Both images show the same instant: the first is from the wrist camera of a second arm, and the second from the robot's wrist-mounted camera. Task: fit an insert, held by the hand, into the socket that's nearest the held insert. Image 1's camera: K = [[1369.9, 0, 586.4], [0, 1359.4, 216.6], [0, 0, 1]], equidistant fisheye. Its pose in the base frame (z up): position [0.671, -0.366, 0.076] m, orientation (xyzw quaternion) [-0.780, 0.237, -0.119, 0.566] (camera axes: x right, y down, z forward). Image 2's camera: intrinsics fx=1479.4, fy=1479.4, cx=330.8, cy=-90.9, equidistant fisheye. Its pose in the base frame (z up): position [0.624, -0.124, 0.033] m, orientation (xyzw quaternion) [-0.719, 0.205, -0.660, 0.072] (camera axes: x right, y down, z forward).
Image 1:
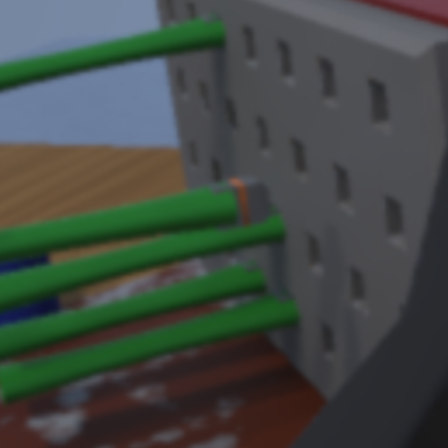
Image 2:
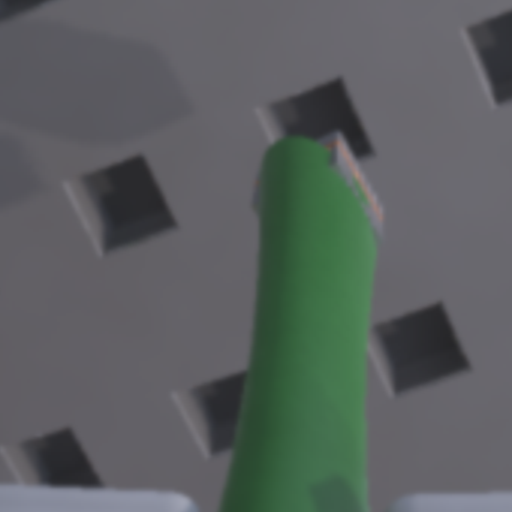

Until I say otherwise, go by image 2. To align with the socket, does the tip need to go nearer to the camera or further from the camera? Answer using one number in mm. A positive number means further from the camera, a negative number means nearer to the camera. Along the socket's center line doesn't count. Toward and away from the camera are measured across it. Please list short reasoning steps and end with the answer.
Image 2: tip at (320, 182), socket at (315, 132)
Image 1: tip at (265, 198), socket at (341, 187)
Let g be the gap along the axis, d the offset away from image 2's camera, and s the offset to the right in image 2
s ≈ 0.9 mm
In image 2 it looks 3.6 mm out along the axis: 0.35 g + 0.94 d - 0.01 s = 3.6
In image 1 it looks 12.4 mm out along the axis: 0.95 g - 0.2 d - 0.23 s = 12.4
Solving: g = 13.1 mm, d = -1.0 mm
=> 1.0
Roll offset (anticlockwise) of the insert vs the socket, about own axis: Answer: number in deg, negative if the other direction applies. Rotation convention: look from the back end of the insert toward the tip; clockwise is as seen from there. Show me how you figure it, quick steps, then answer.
Across its tip, its midline runs from (289, 197) to (350, 166)
Matched to the socket, that would run from (288, 194) to (352, 169)
So it's rolled about 6° anticlockwise
=> 6
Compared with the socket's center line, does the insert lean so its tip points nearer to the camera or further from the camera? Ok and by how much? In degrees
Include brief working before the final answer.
Tip at (320, 182)
30 mm back along its center line: (309, 355)
If it were straight, that would be at (292, 383)
The difference has a component of 29.0 px nearer to the camera
At about 15.56 px/mm, that's 29.0 / 15.56 = 1.9 mm
Its back end leans asin(1.9 / 30) = 4° that way, so its tip points further from the camera
=> 4° further
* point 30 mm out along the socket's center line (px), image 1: (167, 230)
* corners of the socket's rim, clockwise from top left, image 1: (331, 162), (346, 171), (352, 213), (337, 203)
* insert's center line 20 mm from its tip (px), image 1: (145, 219)
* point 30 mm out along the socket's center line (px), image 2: (290, 293)
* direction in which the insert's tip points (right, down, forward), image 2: [0.01, -0.14, 0.99]
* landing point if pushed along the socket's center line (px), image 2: (328, 122)
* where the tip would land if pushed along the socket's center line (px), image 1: (340, 179)
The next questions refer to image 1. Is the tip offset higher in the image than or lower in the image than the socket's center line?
higher
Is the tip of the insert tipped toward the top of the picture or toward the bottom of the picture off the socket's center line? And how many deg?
4° down
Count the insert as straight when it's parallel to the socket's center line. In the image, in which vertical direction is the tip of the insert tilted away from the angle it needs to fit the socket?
Down
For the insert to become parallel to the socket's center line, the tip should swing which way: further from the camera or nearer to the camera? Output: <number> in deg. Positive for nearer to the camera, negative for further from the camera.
-1
